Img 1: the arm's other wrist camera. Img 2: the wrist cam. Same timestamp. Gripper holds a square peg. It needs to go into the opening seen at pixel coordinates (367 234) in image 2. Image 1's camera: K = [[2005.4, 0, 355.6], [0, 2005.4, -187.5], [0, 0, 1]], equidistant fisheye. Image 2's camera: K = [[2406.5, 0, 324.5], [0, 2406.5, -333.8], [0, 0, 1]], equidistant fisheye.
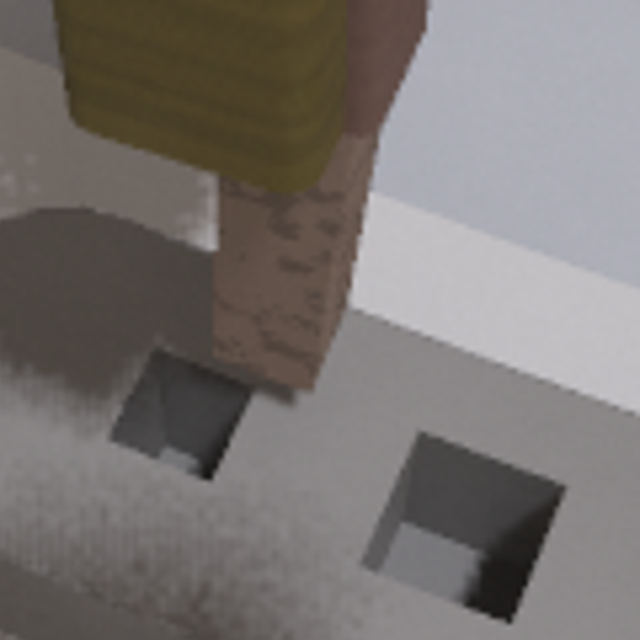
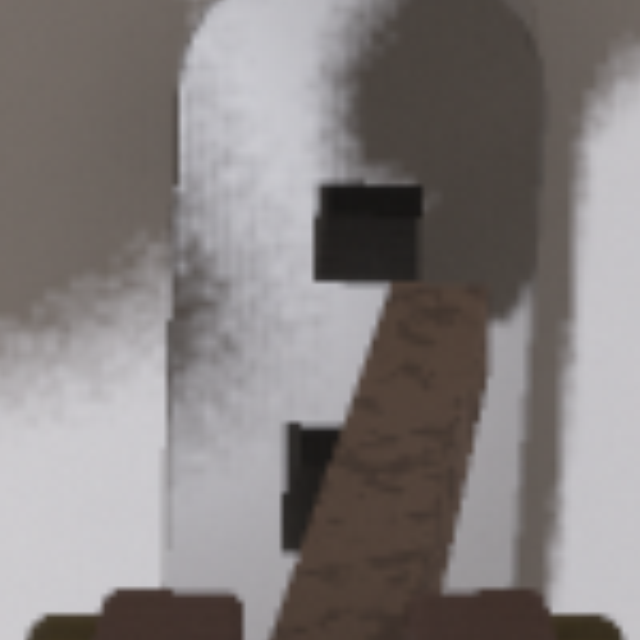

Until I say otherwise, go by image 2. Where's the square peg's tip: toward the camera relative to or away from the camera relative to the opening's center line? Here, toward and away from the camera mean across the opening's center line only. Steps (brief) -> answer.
Image 2: leading end at [440, 328], opening at [367, 234]
Image 1: leading end at [280, 329], opening at [182, 413]
Let g be the gap along the axis, d the offset away from image 2's camera, and s the offset to the right in image 2
s ≈ 7.0 mm
In image 2 it looks 6.7 mm out along the axis: 0.29 g + 0.96 d - 0.06 s = 6.7
In image 1 it looks 5.9 mm out along the axis: 0.4 g - 0.5 d + 0.77 s = 5.9
Solving: g = 7.7 mm, d = 5.1 mm
So: away

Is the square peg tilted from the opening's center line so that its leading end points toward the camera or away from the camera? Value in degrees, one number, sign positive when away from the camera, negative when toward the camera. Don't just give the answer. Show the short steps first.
If it were straight, the square peg would be seen about 19° from end-on
It's seen about 23° from end-on
Its rear end leans 23 - 19 = 4° away from the camera, so its leading end points toward the camera
So: -4

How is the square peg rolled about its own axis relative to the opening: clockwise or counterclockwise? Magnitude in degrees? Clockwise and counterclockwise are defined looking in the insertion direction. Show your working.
Across its leading end, its midline runs from [391, 327] to [489, 330]
Matched to the opening, that would run from [391, 325] to [488, 332]
So it's rolled about 2° counterclockwise
So: counterclockwise, 2°
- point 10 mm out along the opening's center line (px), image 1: [177, 361]
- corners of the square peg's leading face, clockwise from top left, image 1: [251, 266], [348, 303], [310, 393], [212, 356]
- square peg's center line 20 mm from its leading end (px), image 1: [291, 229]
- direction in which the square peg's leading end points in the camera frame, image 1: [-0.07, 0.57, 0.82]
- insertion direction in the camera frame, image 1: [-0.04, 0.65, 0.76]
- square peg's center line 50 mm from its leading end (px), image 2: [360, 618]
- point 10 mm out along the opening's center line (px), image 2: [361, 269]
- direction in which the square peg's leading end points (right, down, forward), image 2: [0.14, -0.11, 0.98]
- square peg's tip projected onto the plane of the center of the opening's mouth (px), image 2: [441, 300]
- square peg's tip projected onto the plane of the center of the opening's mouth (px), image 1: [279, 371]
